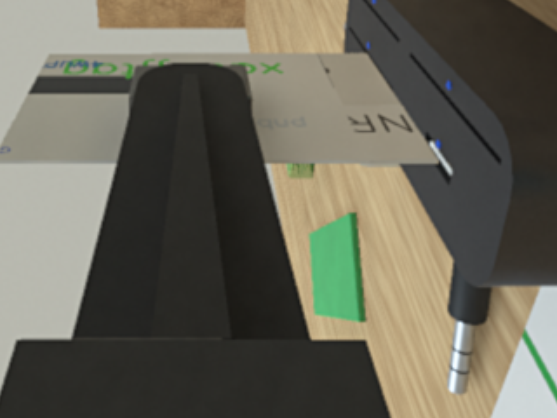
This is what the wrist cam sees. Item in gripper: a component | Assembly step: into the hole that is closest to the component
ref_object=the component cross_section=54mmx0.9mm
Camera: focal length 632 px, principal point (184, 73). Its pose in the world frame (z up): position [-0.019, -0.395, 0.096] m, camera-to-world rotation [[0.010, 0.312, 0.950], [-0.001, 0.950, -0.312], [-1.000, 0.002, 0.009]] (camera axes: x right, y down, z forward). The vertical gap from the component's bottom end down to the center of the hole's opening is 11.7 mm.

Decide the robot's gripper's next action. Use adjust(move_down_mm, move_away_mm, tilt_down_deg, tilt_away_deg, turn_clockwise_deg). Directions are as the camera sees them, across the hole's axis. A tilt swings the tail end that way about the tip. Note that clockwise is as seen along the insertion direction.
adjust(0.0, 0.0, 0, 0, 0)

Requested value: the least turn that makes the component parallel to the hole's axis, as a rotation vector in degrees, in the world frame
[0, 0, 0]

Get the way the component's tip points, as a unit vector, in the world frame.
[0.00, 0.00, -1.00]

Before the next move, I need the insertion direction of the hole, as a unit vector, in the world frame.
[0.00, 0.00, -1.00]

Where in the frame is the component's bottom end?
(396, 99)

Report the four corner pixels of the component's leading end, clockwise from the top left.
(368, 55), (436, 155), (436, 159), (368, 58)

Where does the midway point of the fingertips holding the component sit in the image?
(190, 91)

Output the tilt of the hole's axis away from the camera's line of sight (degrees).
68°

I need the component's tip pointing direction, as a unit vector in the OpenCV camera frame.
[1.00, 0.00, -0.01]

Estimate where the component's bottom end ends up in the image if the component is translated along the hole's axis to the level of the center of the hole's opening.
(447, 99)
